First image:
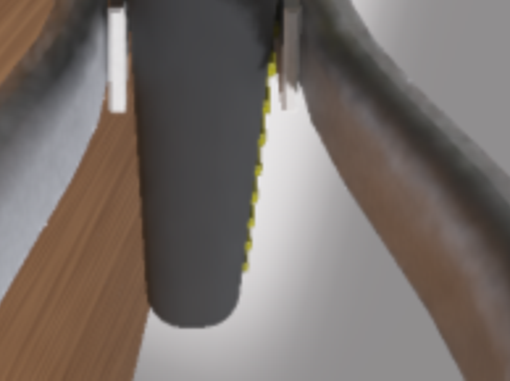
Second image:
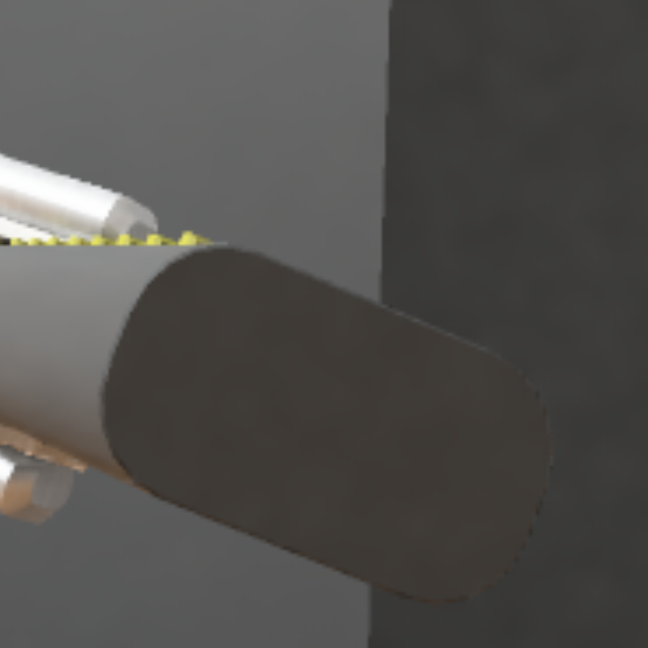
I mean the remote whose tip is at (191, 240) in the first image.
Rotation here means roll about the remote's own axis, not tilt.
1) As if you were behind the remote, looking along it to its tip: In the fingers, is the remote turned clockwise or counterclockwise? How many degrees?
Counterclockwise, 2 degrees

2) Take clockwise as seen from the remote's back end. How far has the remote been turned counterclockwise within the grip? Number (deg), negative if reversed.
2

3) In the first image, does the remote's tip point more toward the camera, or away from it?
Away

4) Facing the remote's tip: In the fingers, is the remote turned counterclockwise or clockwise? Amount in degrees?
Clockwise, 2 degrees

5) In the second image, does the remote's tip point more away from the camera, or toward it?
Toward

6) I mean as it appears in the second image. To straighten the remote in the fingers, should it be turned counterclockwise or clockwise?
Counterclockwise
